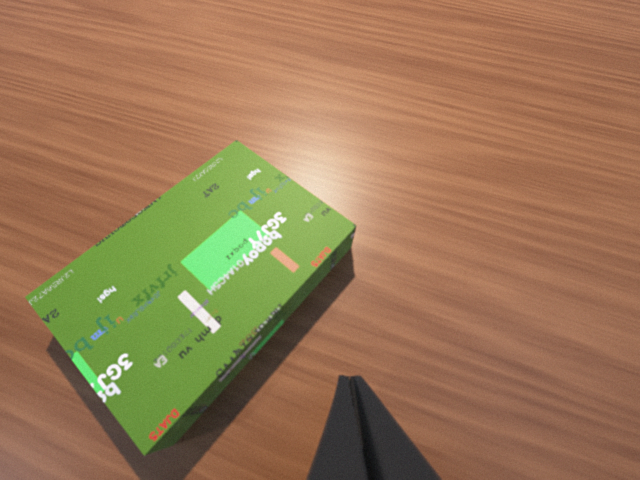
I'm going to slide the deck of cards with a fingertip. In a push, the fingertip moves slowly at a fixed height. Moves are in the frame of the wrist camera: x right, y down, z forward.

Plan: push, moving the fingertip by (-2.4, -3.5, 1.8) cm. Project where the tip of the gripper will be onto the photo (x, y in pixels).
(277, 269)

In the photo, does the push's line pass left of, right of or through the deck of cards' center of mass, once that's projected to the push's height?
Right of it

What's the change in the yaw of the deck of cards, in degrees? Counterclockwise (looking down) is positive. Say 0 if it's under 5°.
14
